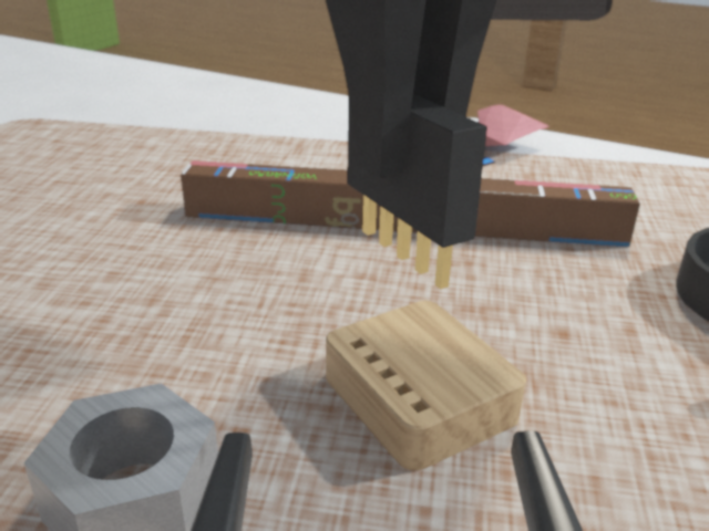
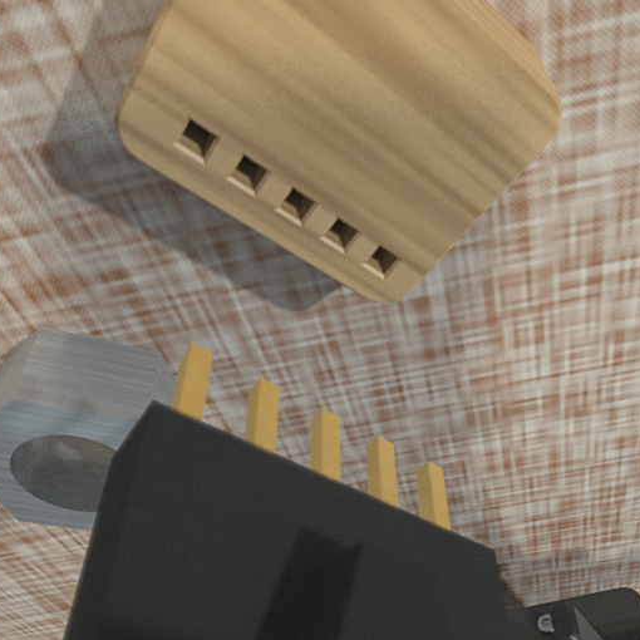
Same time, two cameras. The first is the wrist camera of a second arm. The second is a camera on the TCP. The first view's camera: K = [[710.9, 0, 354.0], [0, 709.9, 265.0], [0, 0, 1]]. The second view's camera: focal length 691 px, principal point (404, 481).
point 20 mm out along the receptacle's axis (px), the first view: (389, 314)
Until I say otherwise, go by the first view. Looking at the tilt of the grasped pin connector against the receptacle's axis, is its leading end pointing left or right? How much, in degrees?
left, 0.1°
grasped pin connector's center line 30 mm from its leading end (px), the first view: (409, 143)
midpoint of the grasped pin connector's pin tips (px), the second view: (325, 418)
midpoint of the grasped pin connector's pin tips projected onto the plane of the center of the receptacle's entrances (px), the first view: (395, 382)
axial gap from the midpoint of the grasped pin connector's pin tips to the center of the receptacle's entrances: 40.6 mm
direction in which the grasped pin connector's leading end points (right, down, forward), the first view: [-0.02, 0.87, 0.49]
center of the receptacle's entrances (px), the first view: (386, 372)
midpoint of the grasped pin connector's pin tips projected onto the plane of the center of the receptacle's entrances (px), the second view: (324, 226)
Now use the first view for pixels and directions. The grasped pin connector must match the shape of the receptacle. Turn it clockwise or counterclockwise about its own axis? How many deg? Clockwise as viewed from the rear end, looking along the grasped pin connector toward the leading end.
0.0°
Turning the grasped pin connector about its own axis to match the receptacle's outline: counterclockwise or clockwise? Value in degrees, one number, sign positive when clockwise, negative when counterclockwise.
0.0
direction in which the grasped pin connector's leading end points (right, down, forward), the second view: [-0.07, -0.77, 0.64]
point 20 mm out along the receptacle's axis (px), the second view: (293, 288)
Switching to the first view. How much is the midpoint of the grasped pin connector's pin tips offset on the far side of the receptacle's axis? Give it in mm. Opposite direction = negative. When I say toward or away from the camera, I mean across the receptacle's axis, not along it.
-4.2
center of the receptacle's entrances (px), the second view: (296, 206)
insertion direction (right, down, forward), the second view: [-0.07, -0.78, 0.62]
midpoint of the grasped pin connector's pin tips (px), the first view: (402, 257)
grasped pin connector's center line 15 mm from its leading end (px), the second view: (324, 522)
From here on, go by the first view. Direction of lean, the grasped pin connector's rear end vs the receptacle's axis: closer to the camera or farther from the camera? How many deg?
farther, 1.4°
